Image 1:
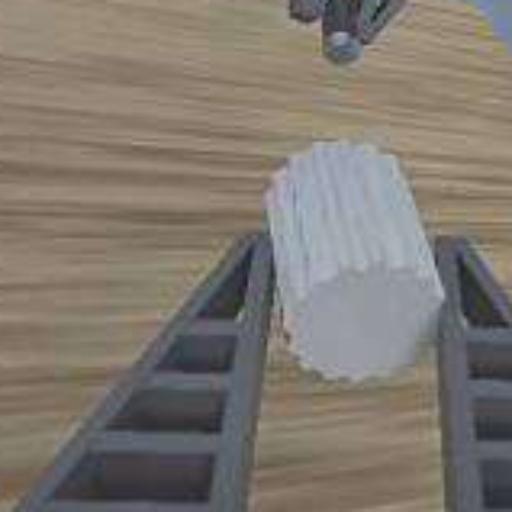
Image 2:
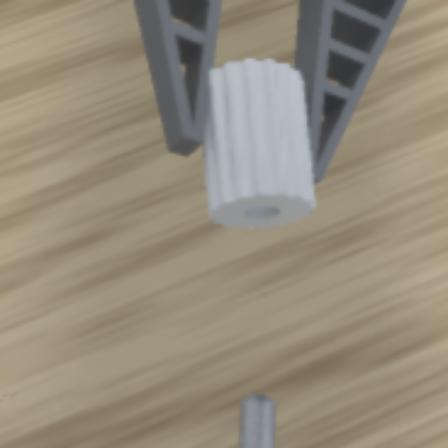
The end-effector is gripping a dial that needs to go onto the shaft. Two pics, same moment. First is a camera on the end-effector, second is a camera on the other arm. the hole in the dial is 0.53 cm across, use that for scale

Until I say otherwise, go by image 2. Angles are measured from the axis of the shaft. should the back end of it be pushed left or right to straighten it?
right
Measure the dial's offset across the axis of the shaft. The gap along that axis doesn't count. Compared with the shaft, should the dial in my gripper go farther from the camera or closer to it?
It should go closer to the camera.
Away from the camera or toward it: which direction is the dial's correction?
Toward the camera.
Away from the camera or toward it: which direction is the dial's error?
Away from the camera.
